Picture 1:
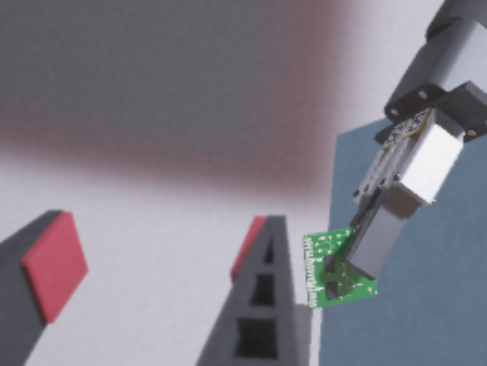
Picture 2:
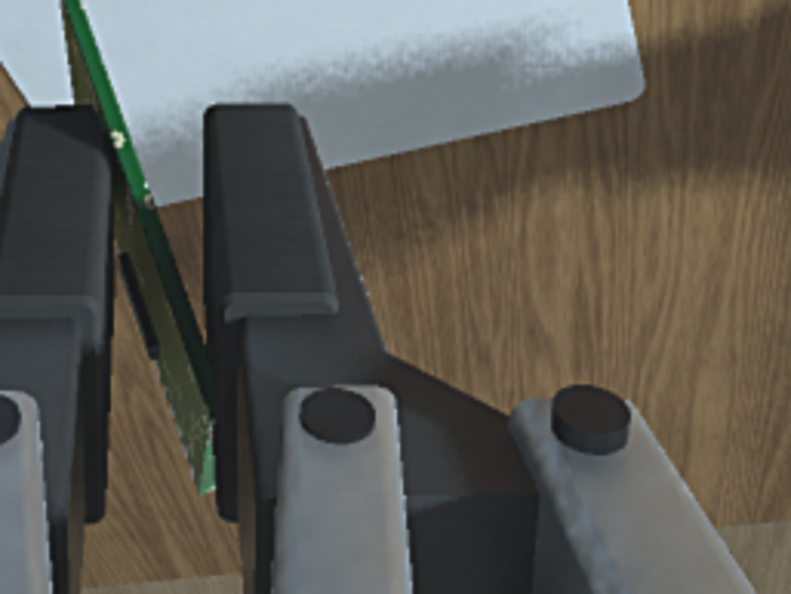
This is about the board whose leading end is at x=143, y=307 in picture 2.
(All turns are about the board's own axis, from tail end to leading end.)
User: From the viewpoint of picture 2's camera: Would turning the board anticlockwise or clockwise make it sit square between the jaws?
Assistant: Clockwise
